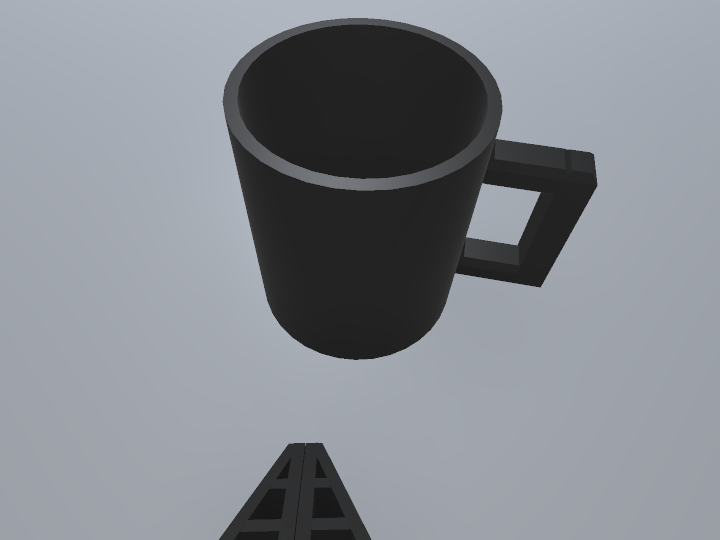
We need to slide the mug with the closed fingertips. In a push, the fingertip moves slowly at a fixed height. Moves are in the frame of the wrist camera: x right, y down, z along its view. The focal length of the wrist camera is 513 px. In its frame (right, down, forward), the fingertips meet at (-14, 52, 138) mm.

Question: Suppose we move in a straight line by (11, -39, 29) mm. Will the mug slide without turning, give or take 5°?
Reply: Yes
